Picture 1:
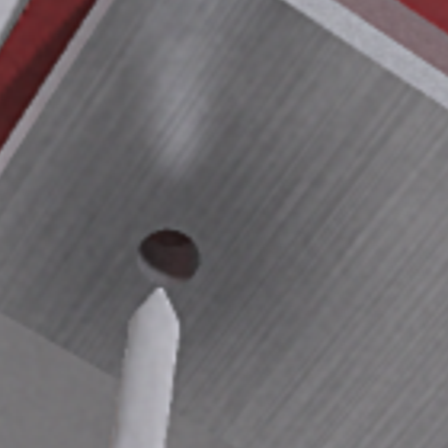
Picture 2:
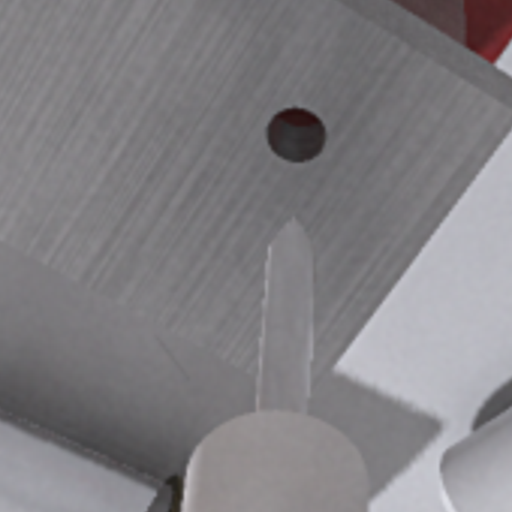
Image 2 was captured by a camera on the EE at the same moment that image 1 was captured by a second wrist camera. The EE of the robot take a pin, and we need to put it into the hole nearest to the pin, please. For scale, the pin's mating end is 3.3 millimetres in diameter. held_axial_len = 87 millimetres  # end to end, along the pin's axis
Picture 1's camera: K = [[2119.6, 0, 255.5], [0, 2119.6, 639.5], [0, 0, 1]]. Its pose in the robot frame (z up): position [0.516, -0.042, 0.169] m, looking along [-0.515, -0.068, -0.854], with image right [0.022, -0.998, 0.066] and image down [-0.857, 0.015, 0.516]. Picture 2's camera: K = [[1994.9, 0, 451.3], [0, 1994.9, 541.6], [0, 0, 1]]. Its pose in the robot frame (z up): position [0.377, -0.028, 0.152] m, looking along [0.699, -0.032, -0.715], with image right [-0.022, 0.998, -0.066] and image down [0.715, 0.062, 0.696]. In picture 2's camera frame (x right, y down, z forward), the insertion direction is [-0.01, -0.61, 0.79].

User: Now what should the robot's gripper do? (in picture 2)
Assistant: Shift the pin 2 mm towards the camera. Then push it straight in.
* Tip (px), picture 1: (159, 290)
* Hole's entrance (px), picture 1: (168, 258)
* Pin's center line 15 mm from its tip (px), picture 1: (143, 406)
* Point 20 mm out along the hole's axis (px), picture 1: (154, 402)
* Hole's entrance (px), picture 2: (296, 135)
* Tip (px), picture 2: (293, 219)
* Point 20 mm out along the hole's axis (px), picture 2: (281, 268)
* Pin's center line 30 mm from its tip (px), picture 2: (279, 456)
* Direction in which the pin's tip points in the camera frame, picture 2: [-0.03, -0.61, 0.79]
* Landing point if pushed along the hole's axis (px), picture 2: (299, 162)
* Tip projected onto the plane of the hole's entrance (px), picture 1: (165, 229)
